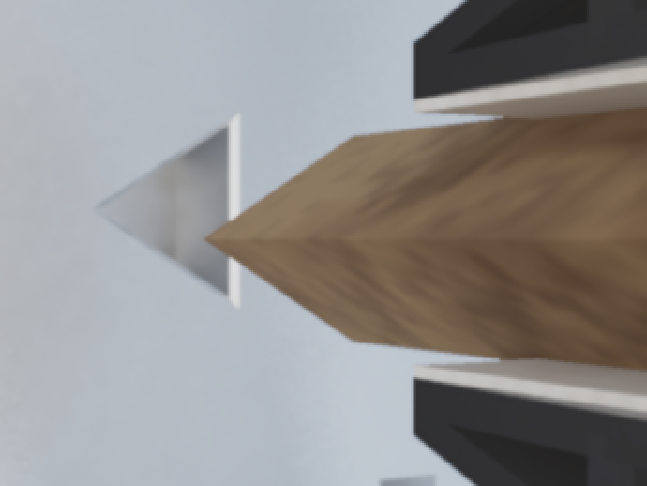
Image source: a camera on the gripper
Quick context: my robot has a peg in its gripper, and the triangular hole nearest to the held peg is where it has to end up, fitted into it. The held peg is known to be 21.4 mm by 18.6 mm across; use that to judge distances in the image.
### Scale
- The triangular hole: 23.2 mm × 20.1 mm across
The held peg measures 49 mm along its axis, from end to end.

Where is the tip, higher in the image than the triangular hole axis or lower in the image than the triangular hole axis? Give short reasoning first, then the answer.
Tip at [296, 238], triangular hole at [191, 210]
Gap along the axis ≈ 29.3 mm
Pushed straight in, it lands at [137, 239]
Its miss has a component of 27.4 px down in the image
Scale that way ≈ 7.73 px/mm
Offset = 27.4 / 7.73 = 3.5 mm
Answer: Lower
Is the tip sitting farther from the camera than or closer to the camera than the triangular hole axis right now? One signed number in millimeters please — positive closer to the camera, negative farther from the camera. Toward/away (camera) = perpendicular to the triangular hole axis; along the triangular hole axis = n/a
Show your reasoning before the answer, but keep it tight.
Tip at [296, 238], triangular hole at [191, 210]
Gap along the axis ≈ 29.3 mm
Pushed straight in, it lands at [137, 239]
Its miss has a component of 54.3 px closer to the camera
Scale that way ≈ 6.56 px/mm
Offset = 54.3 / 6.56 = 8.3 mm
Answer: 8.3
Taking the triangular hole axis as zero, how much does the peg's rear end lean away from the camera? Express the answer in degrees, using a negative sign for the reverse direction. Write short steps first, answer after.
If it were straight, the peg would be seen about 41° from end-on
It's seen about 41° from end-on
Its rear end leans 41 - 41 = 0°
Answer: 0
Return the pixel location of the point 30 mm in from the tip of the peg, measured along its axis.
[567, 238]
